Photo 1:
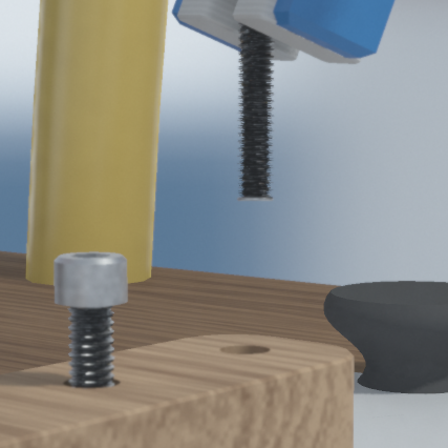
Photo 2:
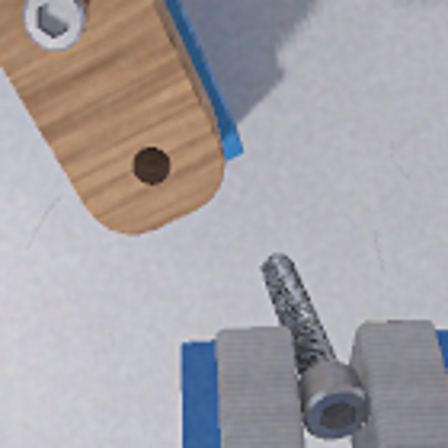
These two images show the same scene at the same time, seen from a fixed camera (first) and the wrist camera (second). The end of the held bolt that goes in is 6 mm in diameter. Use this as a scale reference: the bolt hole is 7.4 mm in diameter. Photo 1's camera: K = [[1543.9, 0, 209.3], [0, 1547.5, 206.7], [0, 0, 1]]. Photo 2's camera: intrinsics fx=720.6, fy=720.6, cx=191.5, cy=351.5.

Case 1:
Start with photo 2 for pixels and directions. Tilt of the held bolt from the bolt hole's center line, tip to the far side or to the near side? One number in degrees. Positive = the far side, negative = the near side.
-3

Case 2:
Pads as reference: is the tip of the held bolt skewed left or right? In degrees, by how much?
Left, 6°

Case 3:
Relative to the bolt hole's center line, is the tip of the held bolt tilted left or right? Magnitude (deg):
Left, 4°

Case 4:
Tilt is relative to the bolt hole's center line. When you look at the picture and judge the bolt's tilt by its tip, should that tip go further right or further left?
The tip should go further right.

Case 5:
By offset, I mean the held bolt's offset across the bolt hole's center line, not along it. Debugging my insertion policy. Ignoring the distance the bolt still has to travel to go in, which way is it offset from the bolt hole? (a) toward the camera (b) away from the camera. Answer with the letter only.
b

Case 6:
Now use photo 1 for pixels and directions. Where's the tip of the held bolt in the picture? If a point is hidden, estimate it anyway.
(255, 200)

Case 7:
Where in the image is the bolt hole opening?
(244, 349)

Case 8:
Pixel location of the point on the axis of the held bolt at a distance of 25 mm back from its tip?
(256, 42)

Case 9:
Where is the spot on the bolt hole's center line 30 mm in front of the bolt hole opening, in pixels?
(244, 140)

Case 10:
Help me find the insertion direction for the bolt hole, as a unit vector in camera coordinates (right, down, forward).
[0.00, 1.00, 0.08]

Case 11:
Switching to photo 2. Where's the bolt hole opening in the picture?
(151, 166)

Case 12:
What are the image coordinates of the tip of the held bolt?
(277, 267)

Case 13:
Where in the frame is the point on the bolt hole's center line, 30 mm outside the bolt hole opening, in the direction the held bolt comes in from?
(148, 229)

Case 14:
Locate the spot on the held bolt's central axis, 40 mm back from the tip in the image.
(336, 413)

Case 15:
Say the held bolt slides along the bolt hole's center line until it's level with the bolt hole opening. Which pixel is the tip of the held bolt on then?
(264, 224)

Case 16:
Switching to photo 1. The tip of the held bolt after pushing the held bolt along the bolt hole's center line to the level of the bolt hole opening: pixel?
(255, 321)

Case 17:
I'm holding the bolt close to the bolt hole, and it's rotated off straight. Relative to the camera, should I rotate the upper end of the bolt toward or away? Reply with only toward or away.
toward

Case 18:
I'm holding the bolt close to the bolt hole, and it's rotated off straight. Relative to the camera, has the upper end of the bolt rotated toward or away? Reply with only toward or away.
away
